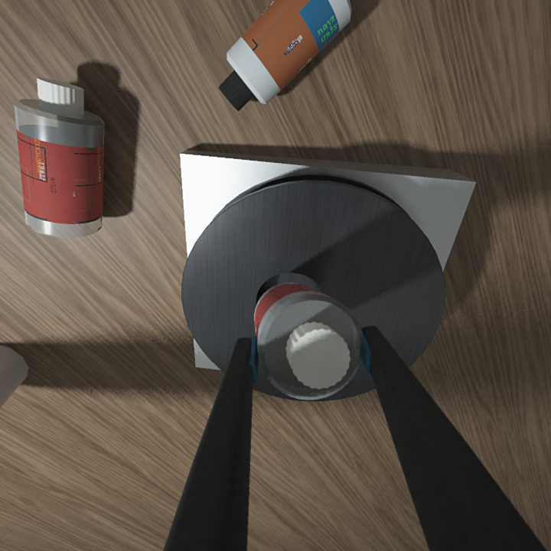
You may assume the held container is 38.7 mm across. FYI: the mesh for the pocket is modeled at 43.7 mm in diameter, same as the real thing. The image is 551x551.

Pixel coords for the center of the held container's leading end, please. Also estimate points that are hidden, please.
(288, 316)

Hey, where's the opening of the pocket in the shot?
(290, 303)

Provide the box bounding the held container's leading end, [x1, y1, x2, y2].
[257, 286, 319, 347]

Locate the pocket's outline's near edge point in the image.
(293, 273)

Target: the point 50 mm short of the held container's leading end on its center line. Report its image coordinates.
(304, 338)

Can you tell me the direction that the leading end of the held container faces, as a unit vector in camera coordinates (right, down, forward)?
[-0.10, -0.05, 0.99]

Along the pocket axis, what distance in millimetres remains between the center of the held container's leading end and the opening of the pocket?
19.9 mm

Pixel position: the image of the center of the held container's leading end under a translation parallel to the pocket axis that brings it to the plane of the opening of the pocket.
(290, 297)

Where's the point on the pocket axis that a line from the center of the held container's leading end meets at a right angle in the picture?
(289, 323)

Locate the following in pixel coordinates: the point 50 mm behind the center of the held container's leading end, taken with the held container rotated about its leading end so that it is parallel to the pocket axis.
(282, 387)

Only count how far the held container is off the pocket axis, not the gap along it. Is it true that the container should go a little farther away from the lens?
Yes

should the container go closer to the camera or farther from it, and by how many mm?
farther from the camera, 4.6 mm

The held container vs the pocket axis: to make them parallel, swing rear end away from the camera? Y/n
Yes

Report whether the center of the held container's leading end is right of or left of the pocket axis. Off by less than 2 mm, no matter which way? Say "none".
none

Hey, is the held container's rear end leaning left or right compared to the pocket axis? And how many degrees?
Right, 8 degrees
